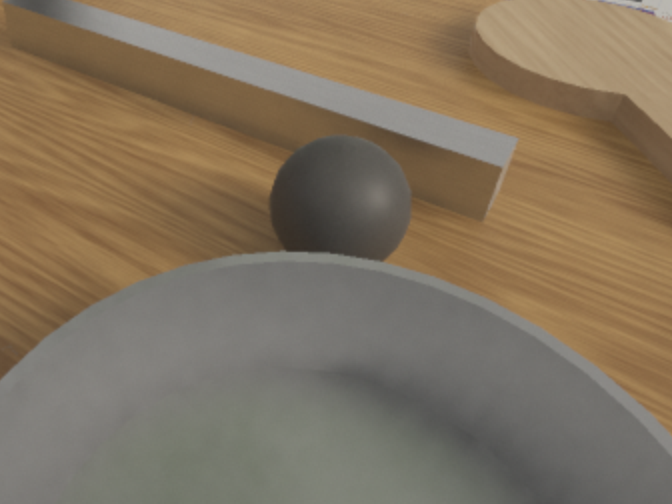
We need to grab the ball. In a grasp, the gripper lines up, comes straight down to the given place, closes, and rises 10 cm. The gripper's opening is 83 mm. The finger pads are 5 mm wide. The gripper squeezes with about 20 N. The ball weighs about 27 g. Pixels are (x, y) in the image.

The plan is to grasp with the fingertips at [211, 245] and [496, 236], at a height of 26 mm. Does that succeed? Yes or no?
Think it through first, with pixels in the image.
Way in: clear.
The fingers overlap it by 6 mm from their tips.
They meet a corner or a slope.
That's too steep for friction to hold.
Answer: No
